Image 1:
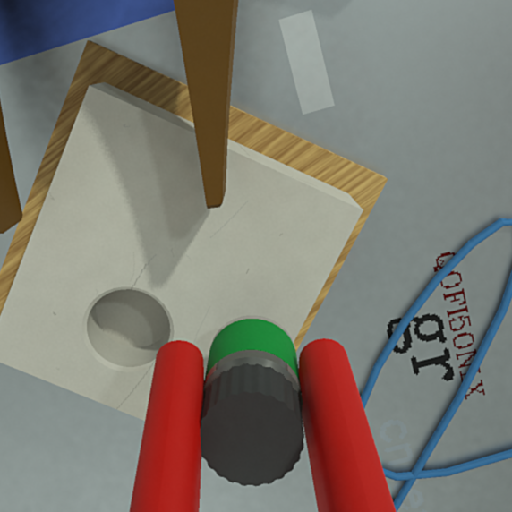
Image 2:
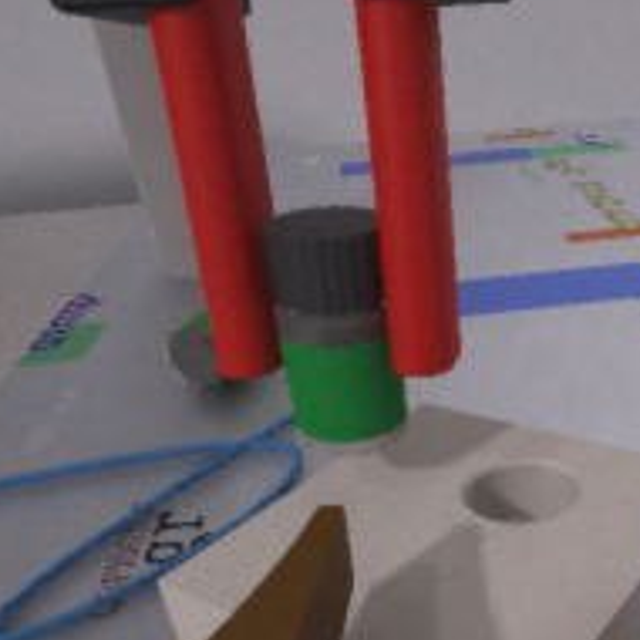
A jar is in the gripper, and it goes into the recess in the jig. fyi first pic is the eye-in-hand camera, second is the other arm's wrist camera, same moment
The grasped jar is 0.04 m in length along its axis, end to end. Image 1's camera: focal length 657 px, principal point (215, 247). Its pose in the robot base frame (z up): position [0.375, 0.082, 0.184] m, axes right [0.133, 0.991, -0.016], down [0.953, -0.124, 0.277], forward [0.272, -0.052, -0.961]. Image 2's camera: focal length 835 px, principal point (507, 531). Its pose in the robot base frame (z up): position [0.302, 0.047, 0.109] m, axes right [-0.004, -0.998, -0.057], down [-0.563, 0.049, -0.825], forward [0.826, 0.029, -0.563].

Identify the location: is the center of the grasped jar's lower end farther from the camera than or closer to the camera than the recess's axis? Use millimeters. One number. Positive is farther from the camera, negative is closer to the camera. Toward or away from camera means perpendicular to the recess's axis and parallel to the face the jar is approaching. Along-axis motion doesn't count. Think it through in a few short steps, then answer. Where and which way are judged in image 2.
Image 2: leading end at (354, 434), recess at (522, 488)
Image 1: leading end at (252, 352), recess at (127, 330)
Let g be the gap along the axis, d the offset away from image 2's camera, and s the offset to the right in image 2
s ≈ -30.9 mm
In image 2 it looks 12.2 mm out along the axis: 0.85 g + 0.52 d + 0.06 s = 12.2
In image 1 it looks 30.6 mm across the axis (right is positive): 0.57 d - 0.82 s = 30.6
Solving: g = 10.9 mm, d = 9.2 mm
So: 9.2

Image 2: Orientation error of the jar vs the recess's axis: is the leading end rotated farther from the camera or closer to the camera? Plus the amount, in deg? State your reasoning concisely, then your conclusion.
If it were straight, the jar would be seen about 64° from end-on
It's seen about 62° from end-on
Its back end leans 64 - 62 = 2° closer to the camera, so its leading end points farther from the camera
So: 2° farther

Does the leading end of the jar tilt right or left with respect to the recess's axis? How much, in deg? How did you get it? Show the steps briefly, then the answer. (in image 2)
Leading end at (354, 434)
30 mm back along its center line: (333, 280)
If it were straight, that would be at (326, 279)
The difference has a component of 7.4 px right
At about 5.89 px/mm, that's 7.4 / 5.89 = 1.3 mm
Its back end leans asin(1.3 / 30) = 2° that way, so its leading end points left
So: 2° left
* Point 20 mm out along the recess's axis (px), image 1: (115, 364)
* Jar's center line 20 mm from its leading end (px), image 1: (251, 390)
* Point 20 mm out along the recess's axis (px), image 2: (517, 393)
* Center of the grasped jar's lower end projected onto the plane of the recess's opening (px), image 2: (362, 482)
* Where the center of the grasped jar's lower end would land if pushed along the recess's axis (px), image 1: (251, 334)

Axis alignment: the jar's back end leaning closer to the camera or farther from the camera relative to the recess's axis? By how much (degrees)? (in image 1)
1° closer
